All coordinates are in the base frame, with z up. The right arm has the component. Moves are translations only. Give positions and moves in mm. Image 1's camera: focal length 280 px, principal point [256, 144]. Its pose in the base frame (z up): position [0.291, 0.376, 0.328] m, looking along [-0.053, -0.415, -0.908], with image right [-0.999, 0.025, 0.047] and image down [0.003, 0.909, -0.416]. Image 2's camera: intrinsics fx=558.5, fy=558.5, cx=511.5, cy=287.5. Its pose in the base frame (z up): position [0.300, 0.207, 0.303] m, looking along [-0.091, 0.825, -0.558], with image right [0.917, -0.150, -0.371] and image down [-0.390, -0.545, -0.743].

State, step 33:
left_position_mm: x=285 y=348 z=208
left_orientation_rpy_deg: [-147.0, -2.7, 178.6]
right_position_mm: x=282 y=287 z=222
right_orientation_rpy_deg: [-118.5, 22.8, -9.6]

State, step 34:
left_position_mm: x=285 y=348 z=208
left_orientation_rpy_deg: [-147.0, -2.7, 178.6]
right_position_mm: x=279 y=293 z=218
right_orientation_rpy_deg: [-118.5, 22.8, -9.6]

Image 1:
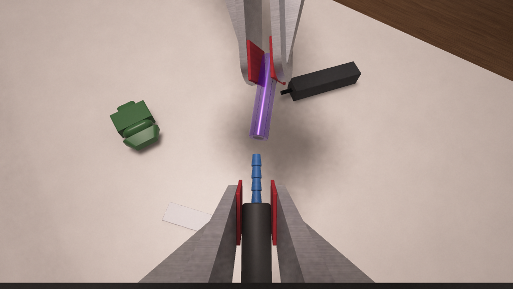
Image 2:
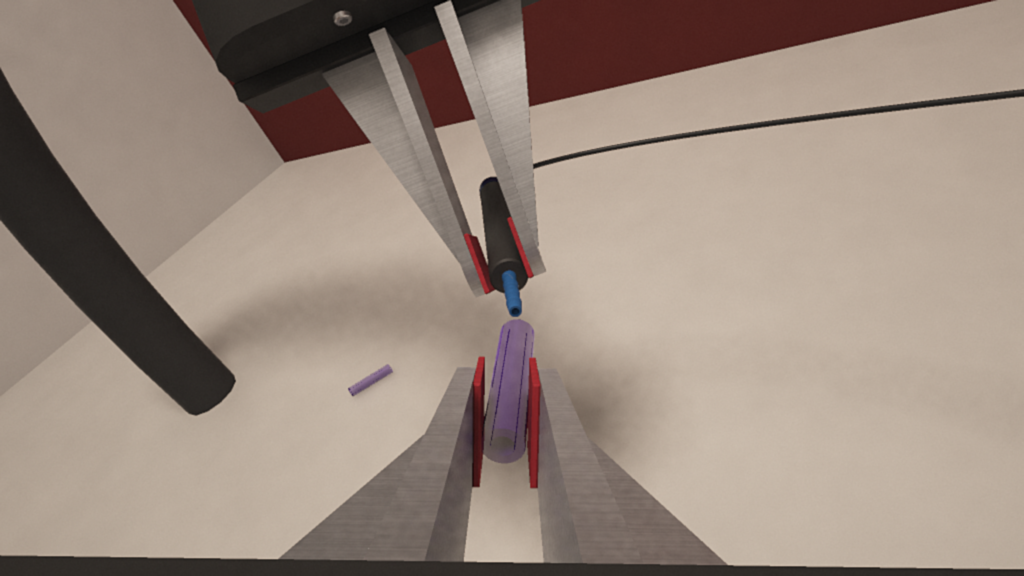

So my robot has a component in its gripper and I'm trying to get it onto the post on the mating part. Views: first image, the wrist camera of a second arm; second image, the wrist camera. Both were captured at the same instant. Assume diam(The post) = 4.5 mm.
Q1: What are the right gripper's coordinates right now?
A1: x=279 y=293 z=218
